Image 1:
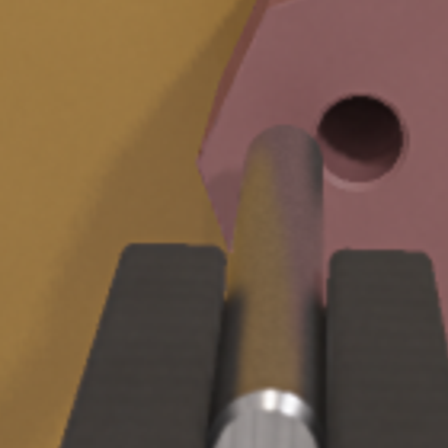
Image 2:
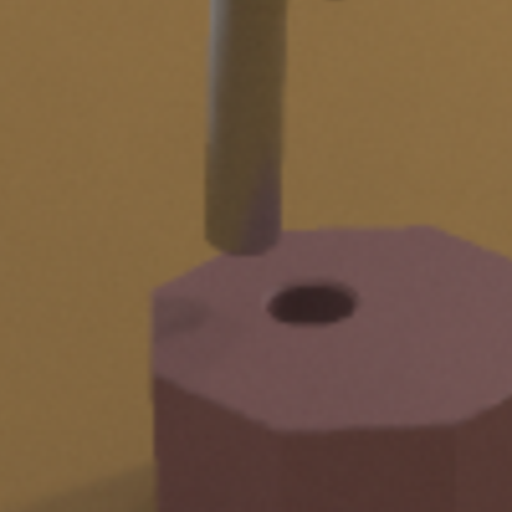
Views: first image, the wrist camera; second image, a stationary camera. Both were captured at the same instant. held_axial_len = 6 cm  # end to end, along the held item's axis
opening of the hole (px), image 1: (359, 141)
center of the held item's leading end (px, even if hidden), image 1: (283, 162)
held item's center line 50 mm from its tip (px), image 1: (269, 388)
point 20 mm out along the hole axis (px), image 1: (357, 218)
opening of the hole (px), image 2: (310, 301)
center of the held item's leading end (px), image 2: (242, 242)
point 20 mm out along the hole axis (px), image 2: (307, 153)
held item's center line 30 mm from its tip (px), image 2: (248, 11)
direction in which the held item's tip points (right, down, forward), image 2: [-0.05, 0.84, 0.55]
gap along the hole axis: 6.6 mm
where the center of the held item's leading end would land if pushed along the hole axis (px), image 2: (243, 290)
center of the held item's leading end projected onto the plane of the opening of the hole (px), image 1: (287, 139)
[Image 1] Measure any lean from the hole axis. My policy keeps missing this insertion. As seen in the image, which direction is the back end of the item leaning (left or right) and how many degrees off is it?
Right, 2 degrees
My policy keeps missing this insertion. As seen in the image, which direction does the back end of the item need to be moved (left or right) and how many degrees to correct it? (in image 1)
Left, 2 degrees
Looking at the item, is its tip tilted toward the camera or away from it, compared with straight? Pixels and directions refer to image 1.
away
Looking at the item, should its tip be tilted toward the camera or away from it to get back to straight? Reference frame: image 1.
toward
